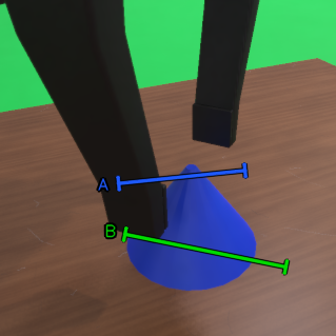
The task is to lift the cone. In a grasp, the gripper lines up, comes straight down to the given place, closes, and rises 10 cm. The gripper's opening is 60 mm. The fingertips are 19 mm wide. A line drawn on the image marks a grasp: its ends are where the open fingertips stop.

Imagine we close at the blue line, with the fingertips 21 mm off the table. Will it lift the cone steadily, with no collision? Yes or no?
No
